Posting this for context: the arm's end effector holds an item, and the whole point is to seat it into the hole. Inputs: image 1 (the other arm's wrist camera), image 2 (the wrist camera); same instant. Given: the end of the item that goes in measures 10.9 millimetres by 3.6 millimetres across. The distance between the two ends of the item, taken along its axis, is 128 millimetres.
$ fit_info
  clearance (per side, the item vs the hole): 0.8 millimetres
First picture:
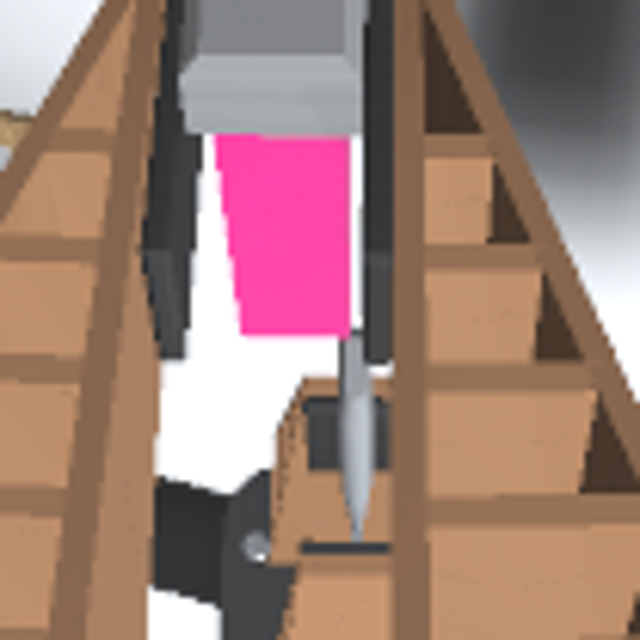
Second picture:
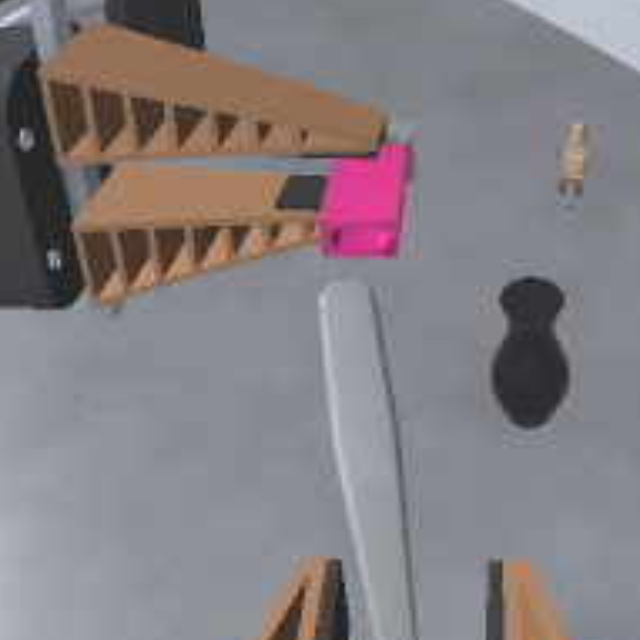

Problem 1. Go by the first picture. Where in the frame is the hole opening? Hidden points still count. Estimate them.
[297, 254]

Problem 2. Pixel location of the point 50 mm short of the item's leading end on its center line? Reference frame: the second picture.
[370, 463]

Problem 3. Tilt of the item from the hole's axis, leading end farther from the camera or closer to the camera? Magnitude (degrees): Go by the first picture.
Closer, 10 degrees

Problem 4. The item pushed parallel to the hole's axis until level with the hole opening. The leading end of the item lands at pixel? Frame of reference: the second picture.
[356, 219]

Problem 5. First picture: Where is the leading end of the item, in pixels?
[355, 367]

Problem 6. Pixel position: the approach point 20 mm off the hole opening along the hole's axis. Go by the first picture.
[304, 346]

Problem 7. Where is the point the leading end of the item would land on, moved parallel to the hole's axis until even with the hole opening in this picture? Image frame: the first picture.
[352, 255]

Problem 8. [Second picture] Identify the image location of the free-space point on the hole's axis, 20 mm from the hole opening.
[349, 291]

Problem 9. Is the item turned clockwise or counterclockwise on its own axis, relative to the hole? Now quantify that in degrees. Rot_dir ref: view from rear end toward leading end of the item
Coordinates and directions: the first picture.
0 degrees

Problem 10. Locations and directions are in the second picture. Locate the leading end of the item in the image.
[345, 284]

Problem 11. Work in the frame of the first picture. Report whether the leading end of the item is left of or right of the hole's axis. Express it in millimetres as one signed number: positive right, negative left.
4.8

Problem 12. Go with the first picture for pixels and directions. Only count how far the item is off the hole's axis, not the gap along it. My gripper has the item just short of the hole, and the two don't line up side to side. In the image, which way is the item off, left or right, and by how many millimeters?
Right, 4.8 mm

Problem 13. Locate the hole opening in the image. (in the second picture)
[358, 238]

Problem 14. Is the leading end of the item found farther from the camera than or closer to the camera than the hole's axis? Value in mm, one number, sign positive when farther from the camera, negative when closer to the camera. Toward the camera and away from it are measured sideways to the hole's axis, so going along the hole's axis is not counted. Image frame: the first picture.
-0.4

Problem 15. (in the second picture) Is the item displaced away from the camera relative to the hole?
No

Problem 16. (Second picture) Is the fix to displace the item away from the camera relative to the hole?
Yes
